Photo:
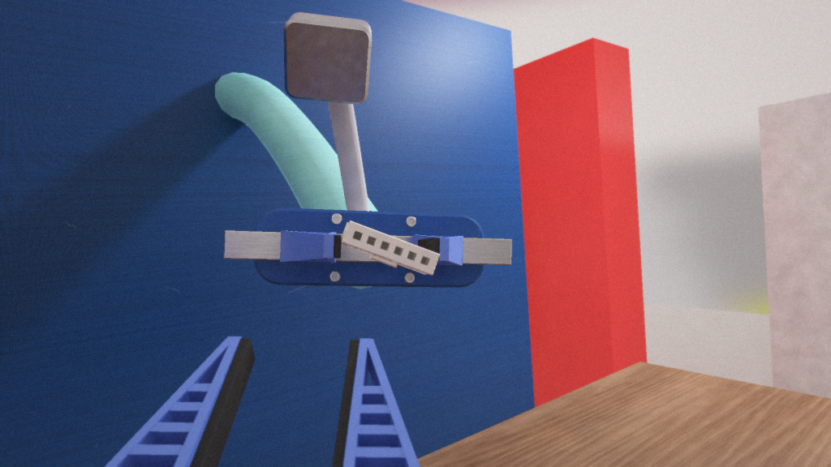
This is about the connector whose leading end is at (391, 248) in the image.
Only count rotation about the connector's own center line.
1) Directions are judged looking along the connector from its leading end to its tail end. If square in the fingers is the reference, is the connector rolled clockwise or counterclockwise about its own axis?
clockwise
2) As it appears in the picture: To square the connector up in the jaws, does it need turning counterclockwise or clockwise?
counterclockwise
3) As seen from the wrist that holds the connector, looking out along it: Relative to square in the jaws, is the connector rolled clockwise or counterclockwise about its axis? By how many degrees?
counterclockwise, 19 deg
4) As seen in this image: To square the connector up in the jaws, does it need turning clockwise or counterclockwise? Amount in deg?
counterclockwise, 19 deg
